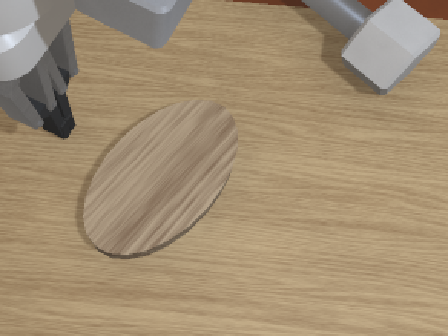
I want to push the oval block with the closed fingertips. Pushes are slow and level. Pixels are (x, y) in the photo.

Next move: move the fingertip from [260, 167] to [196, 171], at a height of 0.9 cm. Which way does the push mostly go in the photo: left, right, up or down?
left

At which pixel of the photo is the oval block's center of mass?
[163, 176]

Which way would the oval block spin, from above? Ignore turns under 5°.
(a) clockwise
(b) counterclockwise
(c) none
c
